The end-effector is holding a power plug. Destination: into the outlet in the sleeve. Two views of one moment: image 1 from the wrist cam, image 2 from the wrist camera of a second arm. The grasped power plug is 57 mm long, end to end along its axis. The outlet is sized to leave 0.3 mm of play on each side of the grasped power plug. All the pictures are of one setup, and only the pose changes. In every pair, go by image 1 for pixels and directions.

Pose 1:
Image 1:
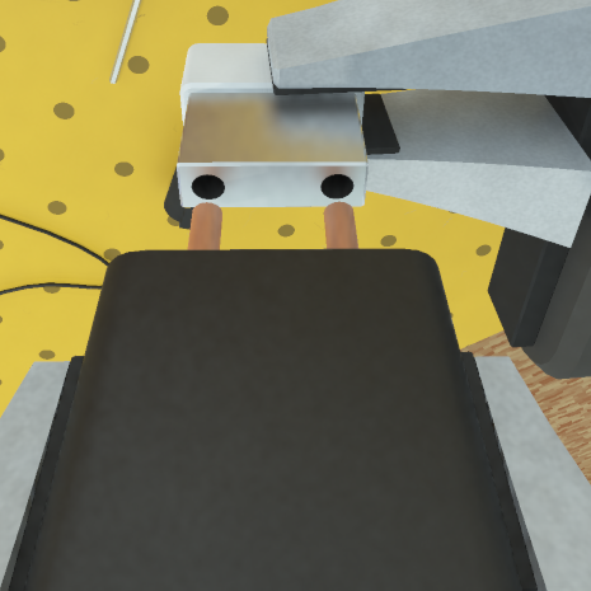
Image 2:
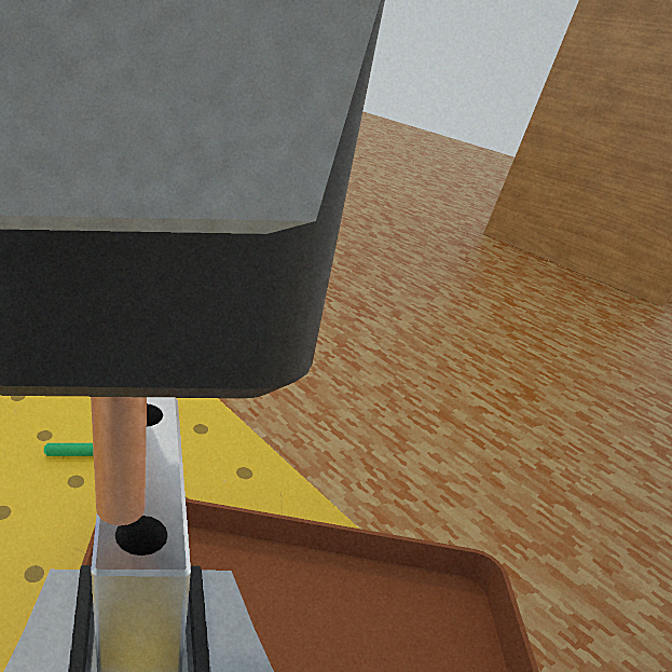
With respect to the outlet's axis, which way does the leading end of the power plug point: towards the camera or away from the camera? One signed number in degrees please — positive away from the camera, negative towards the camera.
0.0

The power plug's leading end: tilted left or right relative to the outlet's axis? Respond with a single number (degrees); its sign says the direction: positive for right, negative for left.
0.0

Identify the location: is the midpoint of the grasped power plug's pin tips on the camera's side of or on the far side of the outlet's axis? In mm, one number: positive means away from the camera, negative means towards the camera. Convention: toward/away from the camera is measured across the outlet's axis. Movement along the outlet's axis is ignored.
+2
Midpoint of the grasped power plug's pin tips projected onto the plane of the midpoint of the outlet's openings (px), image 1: [273, 196]
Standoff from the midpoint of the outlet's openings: 3 mm

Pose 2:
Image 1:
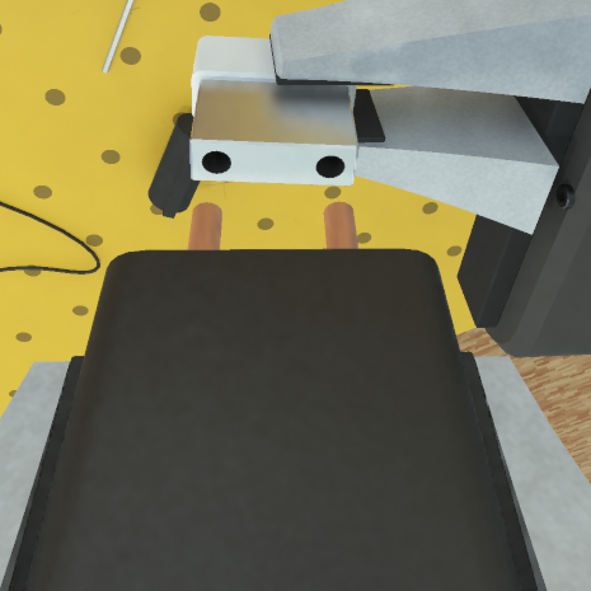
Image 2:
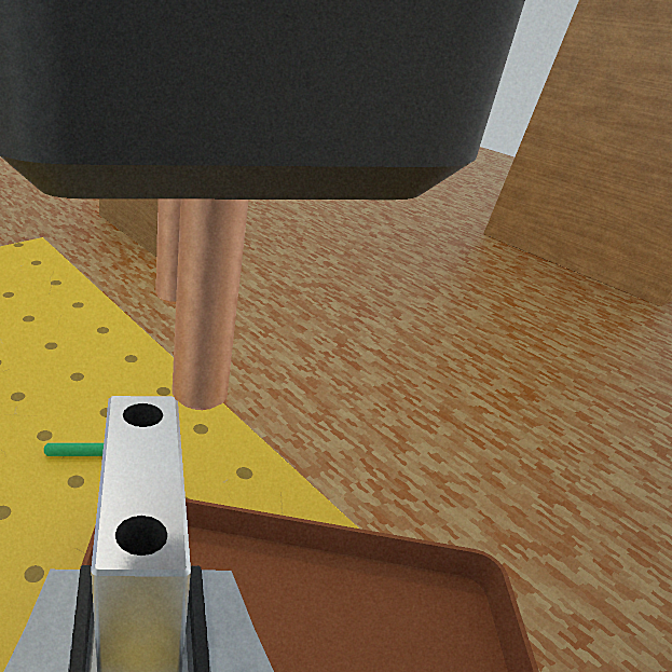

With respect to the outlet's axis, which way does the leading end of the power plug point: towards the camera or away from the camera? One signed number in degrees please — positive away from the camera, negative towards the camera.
0.0

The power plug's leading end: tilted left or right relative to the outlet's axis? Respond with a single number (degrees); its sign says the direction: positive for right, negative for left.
0.0

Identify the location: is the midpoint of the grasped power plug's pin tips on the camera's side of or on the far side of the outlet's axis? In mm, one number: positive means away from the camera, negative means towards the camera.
-4
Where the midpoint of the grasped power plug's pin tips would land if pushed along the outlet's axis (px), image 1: [273, 146]
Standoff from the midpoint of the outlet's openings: 15 mm

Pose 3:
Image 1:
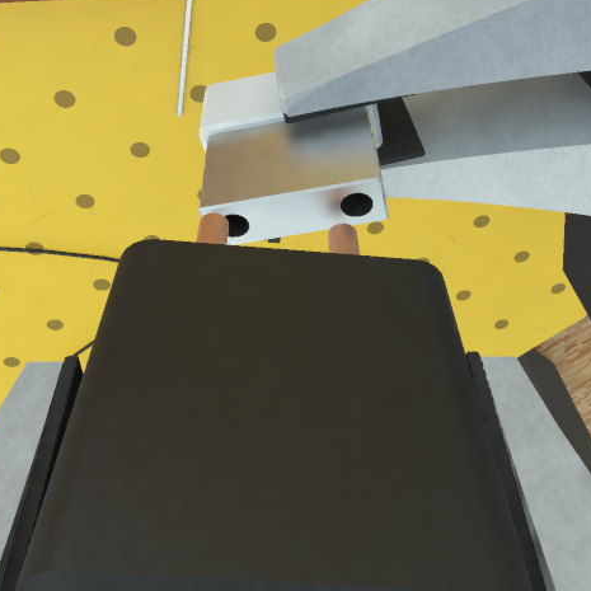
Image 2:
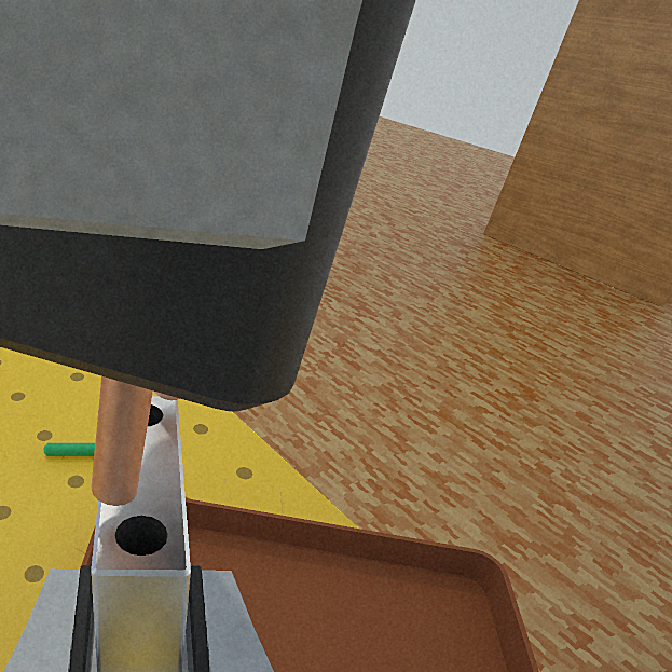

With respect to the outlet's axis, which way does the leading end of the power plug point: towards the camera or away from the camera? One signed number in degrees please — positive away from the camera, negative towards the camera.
+6.2

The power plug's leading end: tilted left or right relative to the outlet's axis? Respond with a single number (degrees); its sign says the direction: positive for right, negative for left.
+0.9

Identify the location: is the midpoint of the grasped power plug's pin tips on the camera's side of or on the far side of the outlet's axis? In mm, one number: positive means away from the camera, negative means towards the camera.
0
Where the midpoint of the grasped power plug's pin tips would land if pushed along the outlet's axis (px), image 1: [278, 217]
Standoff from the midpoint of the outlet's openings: 2 mm

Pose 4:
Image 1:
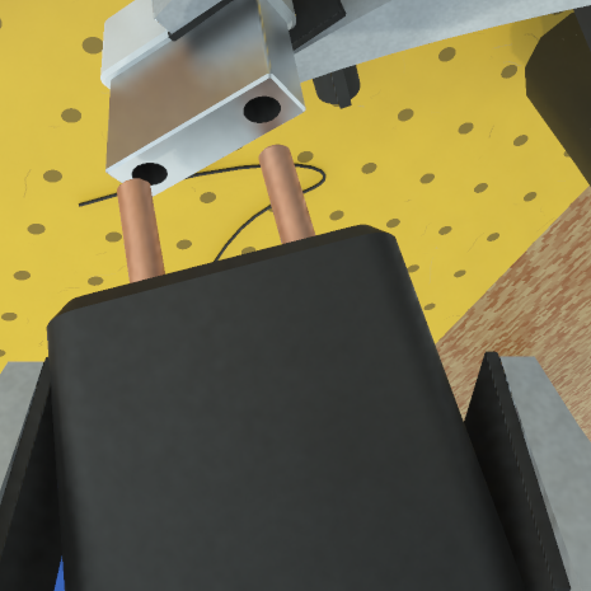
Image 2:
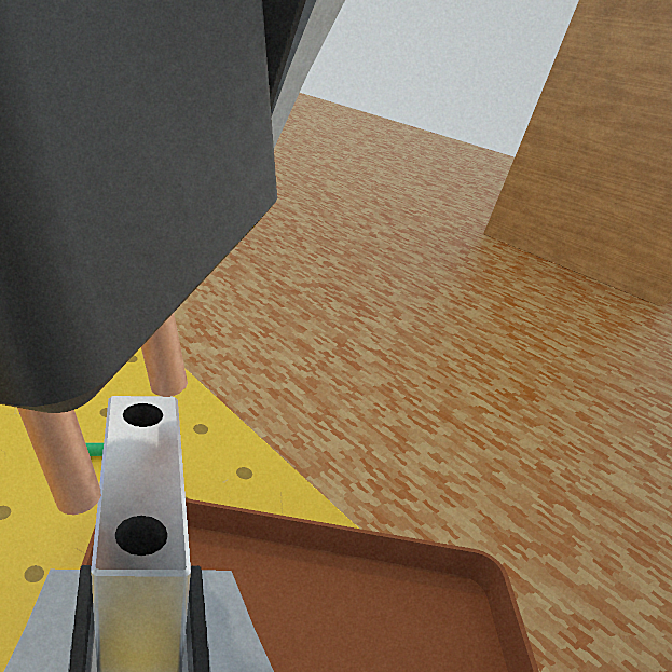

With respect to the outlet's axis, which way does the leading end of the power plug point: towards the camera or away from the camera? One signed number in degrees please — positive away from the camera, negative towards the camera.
-10.1

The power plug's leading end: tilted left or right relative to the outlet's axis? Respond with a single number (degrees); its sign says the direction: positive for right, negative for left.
-7.1

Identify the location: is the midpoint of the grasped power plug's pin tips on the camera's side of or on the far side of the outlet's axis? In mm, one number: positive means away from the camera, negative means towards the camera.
+2
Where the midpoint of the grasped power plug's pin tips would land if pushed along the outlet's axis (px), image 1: [202, 152]
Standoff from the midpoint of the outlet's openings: 3 mm
